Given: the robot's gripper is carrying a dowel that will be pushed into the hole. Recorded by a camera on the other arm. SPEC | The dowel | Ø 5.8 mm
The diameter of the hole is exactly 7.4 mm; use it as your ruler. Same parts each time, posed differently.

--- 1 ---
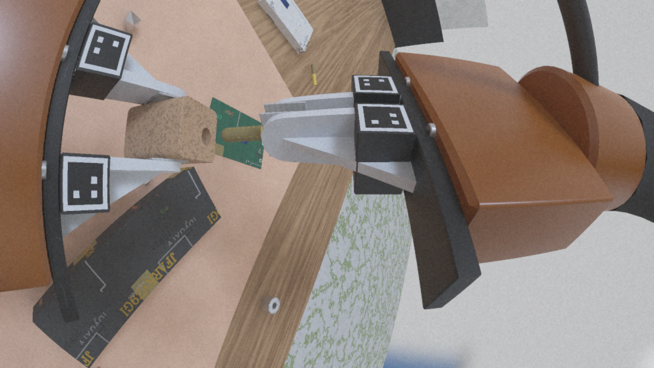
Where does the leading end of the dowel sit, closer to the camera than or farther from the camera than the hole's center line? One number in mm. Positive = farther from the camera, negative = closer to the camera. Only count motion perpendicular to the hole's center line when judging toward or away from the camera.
0.0
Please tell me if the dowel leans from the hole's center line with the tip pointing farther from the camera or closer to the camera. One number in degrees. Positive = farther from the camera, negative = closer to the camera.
0.0
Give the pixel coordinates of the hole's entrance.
(206,136)
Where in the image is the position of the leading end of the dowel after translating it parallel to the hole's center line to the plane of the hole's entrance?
(206,136)
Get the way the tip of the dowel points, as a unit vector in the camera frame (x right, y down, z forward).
[-1.00, 0.00, 0.04]
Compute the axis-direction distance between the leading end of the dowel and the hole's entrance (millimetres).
7.6

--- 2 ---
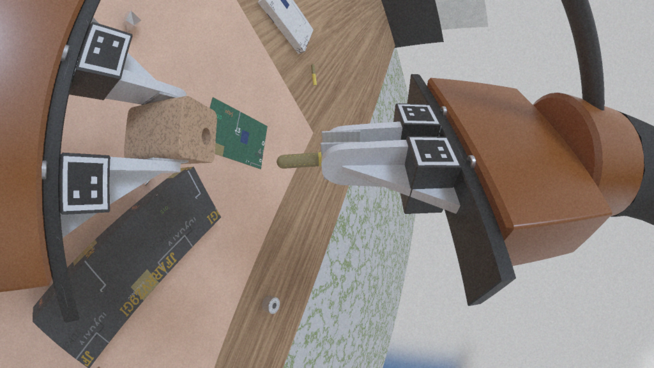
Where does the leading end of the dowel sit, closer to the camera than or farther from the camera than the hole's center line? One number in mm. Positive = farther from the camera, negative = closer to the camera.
9.4
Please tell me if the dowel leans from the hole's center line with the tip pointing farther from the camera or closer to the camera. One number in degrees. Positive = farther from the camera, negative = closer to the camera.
-4.7
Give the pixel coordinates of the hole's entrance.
(206,136)
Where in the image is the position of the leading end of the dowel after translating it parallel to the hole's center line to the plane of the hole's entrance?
(217,163)
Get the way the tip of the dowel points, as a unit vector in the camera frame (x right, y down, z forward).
[-1.00, 0.06, -0.04]
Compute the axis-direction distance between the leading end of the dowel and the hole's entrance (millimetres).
28.1

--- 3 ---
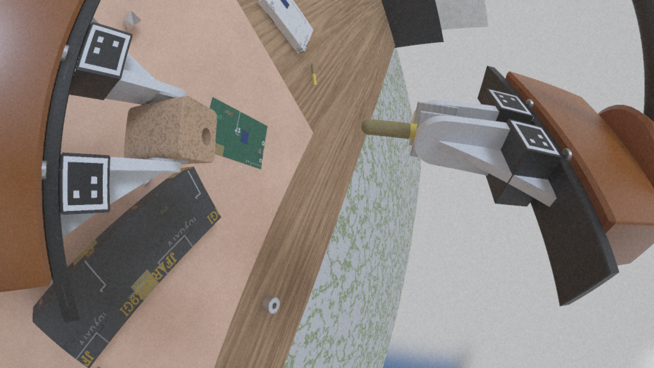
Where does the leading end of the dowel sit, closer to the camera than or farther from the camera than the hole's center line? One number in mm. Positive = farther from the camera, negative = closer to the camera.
-1.3
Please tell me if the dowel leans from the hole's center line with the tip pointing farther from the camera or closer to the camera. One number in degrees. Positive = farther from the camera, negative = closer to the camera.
5.9
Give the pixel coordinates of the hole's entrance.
(206,136)
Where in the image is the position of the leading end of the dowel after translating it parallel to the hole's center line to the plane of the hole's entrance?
(204,132)
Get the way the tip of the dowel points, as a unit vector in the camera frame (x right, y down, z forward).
[-0.99, -0.10, 0.12]
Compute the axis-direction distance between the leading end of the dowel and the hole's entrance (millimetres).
62.3

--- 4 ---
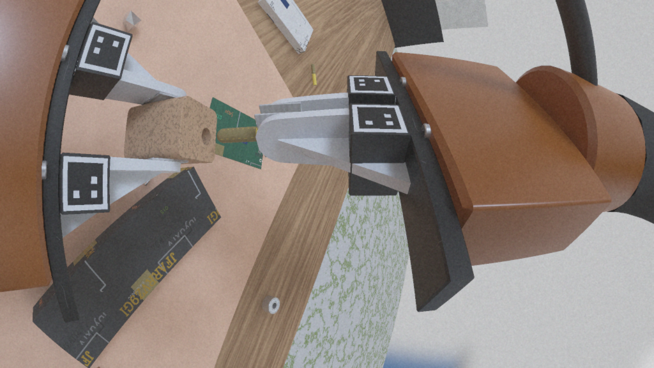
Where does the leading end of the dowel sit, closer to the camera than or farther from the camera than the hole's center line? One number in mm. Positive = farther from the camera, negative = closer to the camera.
-0.5
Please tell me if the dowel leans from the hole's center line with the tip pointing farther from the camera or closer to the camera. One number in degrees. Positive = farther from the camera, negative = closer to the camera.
-0.2
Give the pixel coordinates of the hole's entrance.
(206,136)
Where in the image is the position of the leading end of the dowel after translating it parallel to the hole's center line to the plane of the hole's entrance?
(205,137)
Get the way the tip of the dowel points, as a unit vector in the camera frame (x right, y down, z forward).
[-1.00, 0.00, 0.03]
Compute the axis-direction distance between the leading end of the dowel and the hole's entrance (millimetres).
5.8

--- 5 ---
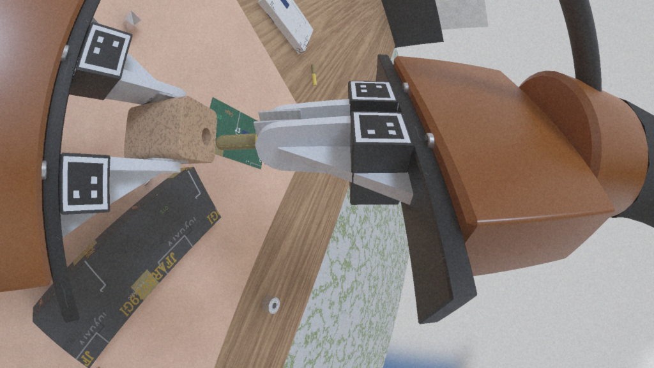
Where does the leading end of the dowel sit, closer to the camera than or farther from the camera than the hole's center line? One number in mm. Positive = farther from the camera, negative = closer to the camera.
-2.4
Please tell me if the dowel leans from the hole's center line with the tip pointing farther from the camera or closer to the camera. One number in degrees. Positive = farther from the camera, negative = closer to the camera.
0.0
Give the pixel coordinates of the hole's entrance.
(206,136)
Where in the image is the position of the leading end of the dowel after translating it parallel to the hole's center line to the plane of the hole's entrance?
(203,144)
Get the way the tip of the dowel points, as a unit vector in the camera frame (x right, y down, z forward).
[-1.00, 0.00, 0.04]
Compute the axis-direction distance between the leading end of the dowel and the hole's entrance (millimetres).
6.2

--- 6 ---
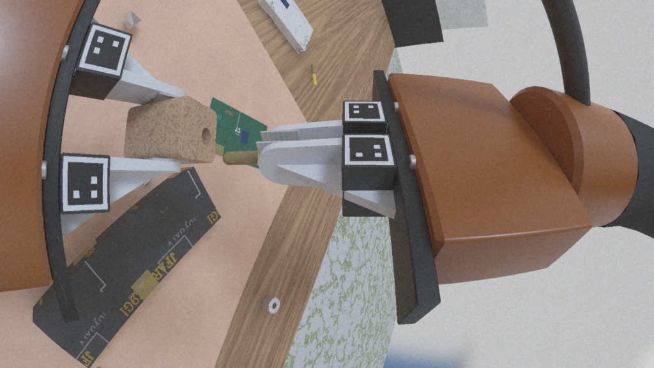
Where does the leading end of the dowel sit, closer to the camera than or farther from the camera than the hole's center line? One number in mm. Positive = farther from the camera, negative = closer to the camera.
7.9
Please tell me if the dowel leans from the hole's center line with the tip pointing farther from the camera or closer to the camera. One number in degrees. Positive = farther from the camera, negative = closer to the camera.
2.4
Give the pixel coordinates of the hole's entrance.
(206,136)
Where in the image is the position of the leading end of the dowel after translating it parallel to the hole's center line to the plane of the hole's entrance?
(215,158)
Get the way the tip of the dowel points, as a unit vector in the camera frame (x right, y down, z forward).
[-1.00, -0.01, 0.08]
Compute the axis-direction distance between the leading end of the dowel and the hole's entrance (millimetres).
3.9

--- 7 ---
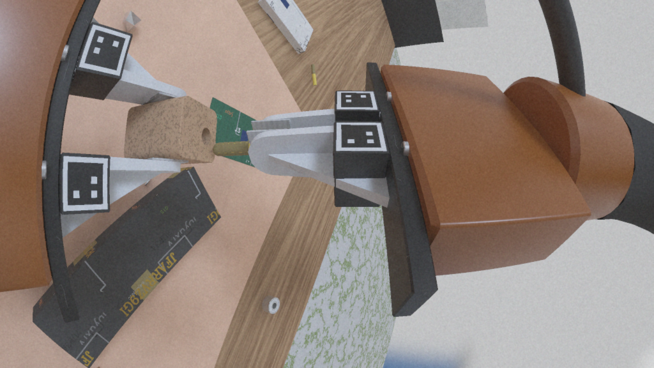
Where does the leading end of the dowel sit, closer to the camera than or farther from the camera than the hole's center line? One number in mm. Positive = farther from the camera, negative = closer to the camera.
4.7
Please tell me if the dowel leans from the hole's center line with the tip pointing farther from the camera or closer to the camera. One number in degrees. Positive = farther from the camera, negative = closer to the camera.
0.0
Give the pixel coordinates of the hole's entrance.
(206,136)
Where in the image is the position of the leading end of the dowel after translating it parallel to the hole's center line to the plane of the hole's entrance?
(212,149)
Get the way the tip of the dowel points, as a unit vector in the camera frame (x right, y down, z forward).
[-1.00, 0.00, 0.04]
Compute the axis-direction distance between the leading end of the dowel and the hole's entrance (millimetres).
0.8

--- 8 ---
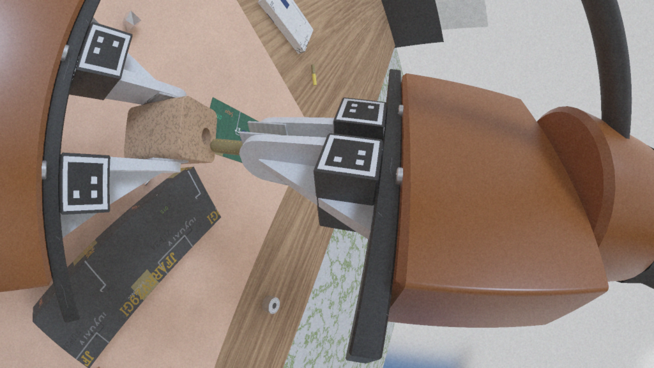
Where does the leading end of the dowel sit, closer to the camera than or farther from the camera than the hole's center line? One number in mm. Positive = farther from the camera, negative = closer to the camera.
3.0
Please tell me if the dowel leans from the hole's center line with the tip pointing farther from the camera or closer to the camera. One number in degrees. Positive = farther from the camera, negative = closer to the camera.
8.8
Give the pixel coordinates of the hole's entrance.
(206,136)
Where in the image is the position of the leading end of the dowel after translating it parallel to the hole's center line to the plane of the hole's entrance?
(210,145)
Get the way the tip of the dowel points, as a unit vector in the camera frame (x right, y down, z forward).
[-0.98, -0.15, 0.16]
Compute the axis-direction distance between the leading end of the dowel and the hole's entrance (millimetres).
0.7
